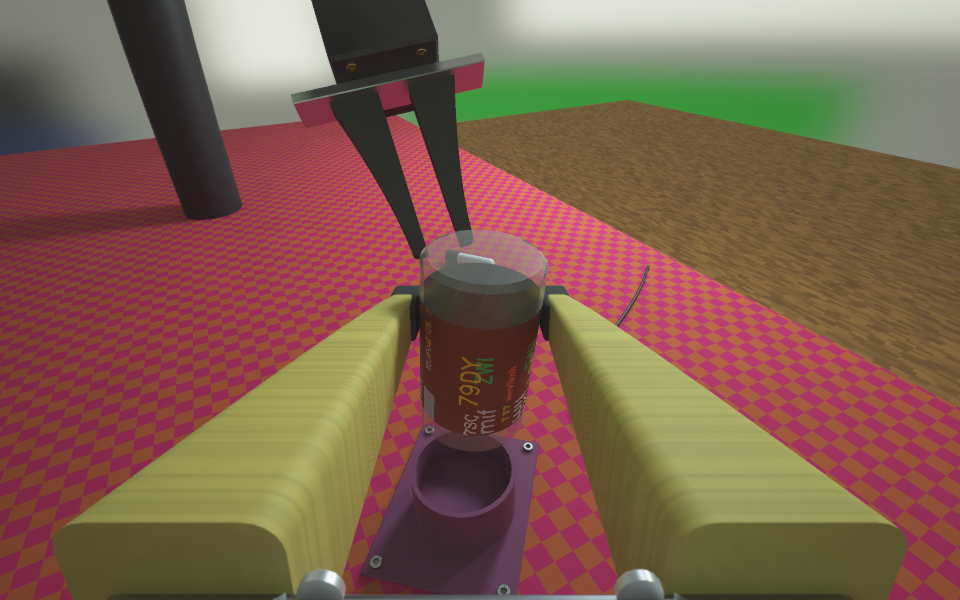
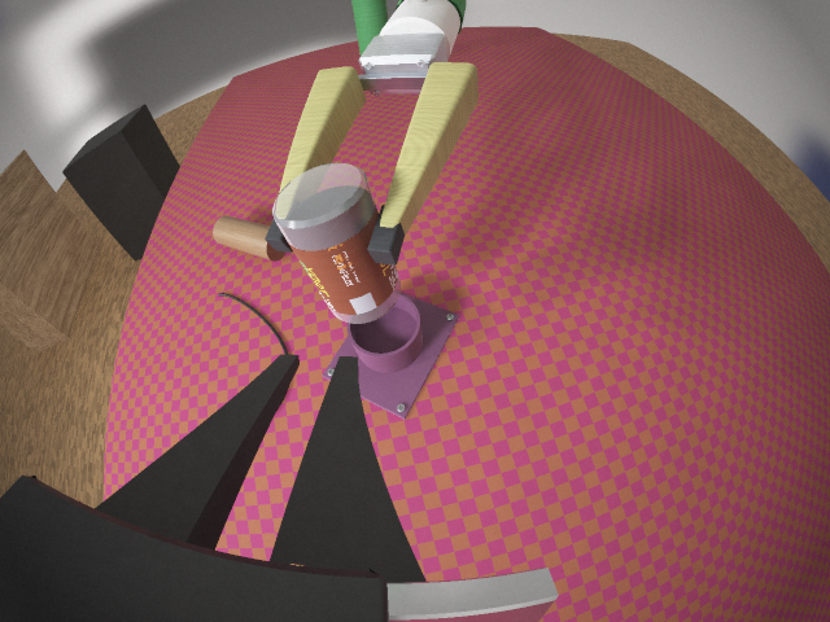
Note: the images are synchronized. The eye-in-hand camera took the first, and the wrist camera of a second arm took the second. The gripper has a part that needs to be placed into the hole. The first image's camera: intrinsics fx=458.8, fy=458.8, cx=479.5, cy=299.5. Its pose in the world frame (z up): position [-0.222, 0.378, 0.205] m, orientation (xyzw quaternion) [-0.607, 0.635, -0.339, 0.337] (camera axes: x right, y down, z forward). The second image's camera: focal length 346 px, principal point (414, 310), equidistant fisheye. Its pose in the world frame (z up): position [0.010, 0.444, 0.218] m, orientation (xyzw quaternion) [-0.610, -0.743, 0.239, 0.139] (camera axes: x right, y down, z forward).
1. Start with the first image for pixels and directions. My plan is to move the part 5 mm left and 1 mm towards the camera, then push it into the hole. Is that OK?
Not yet. Swing the part's top 5° left, pivoting on its leading end. Then make that move, and guide it straight in.
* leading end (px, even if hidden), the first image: (471, 412)
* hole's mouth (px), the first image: (463, 467)
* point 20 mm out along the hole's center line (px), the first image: (461, 437)
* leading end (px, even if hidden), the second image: (364, 293)
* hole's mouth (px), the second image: (383, 322)
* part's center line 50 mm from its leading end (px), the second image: (334, 229)
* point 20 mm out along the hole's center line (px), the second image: (377, 305)
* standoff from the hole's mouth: 34 mm
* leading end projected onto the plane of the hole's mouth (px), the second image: (375, 323)
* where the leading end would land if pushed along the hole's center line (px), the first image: (473, 465)

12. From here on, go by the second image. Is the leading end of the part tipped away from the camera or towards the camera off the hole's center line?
towards
